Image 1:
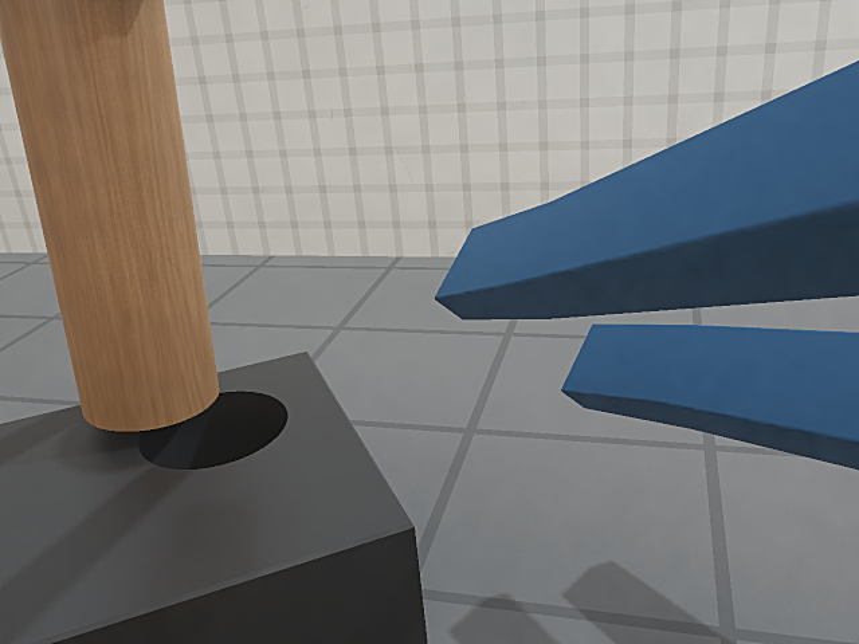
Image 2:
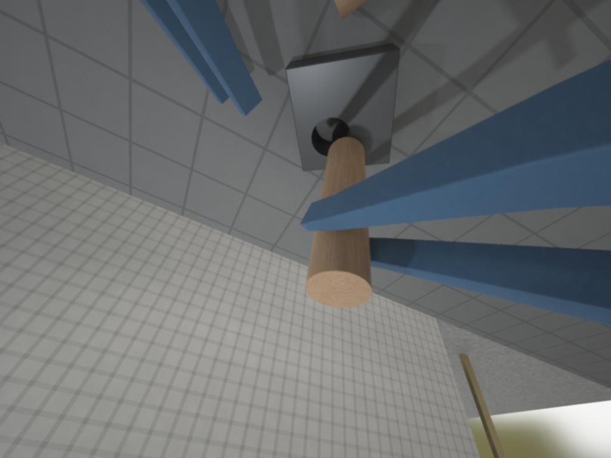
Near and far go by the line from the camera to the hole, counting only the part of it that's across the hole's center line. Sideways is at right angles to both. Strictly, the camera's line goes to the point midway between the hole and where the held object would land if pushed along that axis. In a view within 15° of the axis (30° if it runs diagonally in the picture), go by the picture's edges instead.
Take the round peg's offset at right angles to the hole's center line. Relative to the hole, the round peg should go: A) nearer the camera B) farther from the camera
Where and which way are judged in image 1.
A
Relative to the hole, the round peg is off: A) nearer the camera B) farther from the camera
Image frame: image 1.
B
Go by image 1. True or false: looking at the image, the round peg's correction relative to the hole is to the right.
True
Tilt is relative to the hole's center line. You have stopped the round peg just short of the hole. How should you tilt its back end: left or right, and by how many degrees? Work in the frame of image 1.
Left, 4°
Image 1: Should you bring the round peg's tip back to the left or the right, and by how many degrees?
The right, 4°
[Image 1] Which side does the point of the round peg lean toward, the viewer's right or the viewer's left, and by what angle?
The viewer's left, 4°
